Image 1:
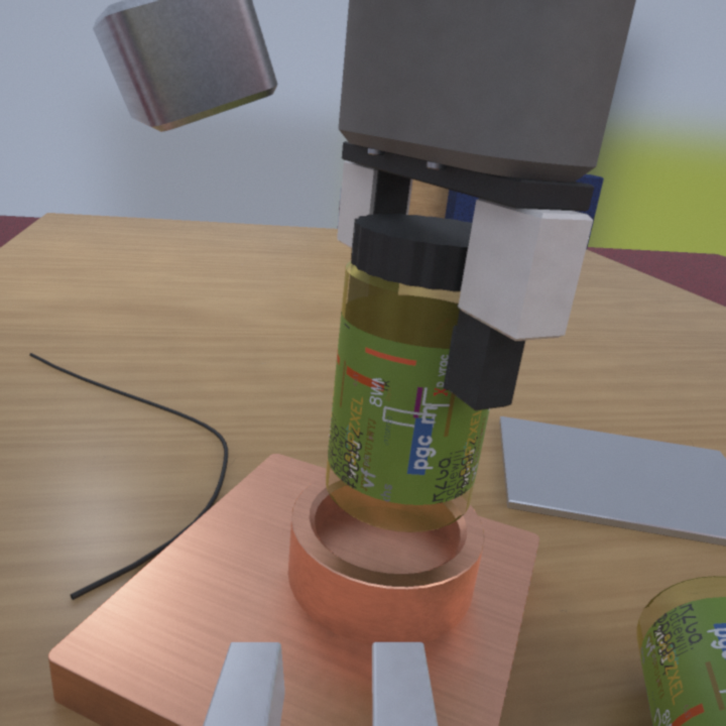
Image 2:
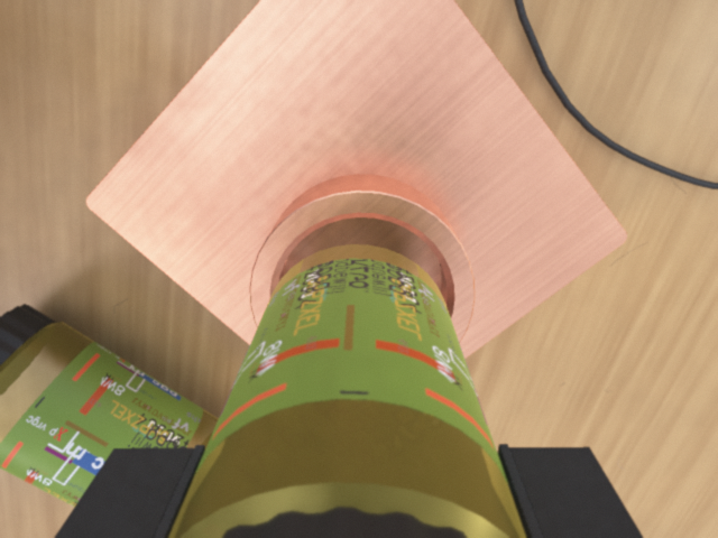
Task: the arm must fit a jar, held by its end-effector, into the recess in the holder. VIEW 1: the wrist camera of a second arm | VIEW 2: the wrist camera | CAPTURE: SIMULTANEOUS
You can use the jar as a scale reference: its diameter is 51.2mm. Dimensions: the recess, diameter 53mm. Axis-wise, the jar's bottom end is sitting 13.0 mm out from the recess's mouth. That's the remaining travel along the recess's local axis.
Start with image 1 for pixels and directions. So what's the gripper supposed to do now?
Shift the jar 1.8 mm to the left. Then slide it straight in.
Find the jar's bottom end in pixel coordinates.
[397, 489]
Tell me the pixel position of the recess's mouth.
[388, 518]
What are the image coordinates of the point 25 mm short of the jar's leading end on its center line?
[406, 426]
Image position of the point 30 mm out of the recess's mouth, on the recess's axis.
[398, 446]
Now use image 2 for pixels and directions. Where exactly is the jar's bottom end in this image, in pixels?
[357, 326]
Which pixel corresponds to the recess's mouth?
[362, 301]
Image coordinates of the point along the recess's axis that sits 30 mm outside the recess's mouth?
[361, 356]
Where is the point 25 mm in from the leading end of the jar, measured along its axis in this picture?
[355, 380]
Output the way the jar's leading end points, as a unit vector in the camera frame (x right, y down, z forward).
[0.00, -0.38, 0.92]
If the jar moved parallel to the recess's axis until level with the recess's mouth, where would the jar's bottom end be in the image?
[357, 305]
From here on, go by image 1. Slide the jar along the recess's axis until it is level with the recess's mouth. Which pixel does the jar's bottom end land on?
[393, 519]
